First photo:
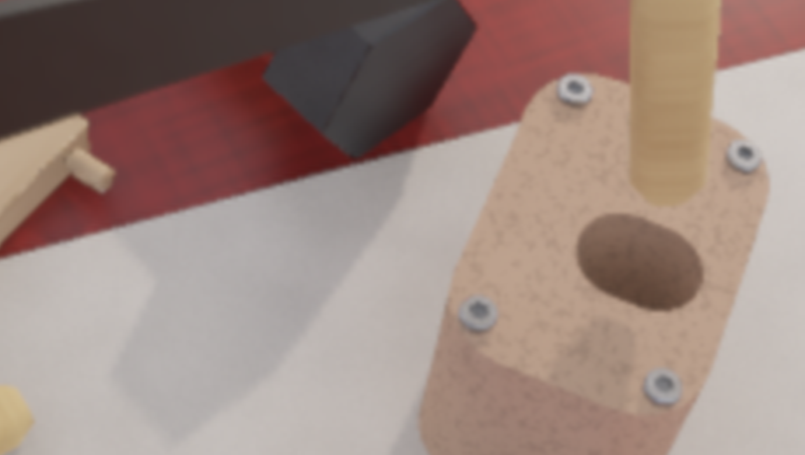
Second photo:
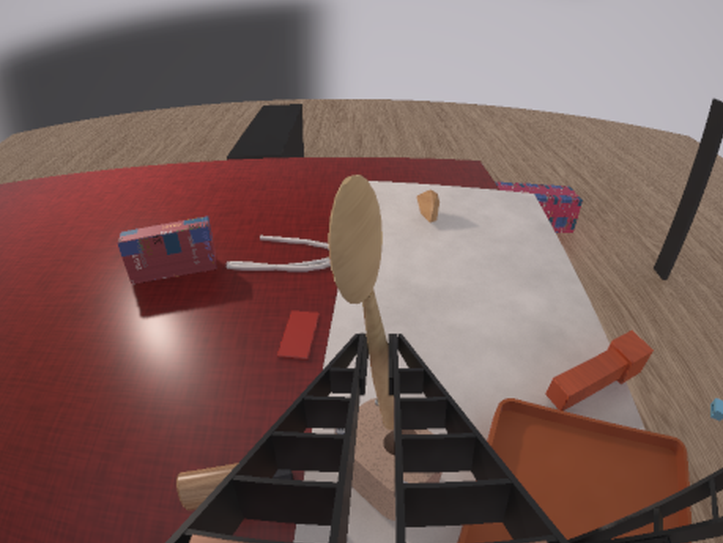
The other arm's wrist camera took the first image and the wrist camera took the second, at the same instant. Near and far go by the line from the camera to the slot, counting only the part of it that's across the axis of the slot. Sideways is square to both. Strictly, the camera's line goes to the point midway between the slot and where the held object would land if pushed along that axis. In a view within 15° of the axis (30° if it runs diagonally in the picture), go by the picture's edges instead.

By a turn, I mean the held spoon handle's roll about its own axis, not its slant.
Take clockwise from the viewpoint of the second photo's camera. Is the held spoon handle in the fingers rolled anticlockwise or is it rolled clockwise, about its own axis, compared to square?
clockwise
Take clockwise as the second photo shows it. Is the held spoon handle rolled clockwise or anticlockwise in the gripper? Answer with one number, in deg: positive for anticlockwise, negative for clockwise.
-24.2
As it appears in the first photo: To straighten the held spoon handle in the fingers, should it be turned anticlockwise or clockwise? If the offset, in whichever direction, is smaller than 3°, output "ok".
anticlockwise
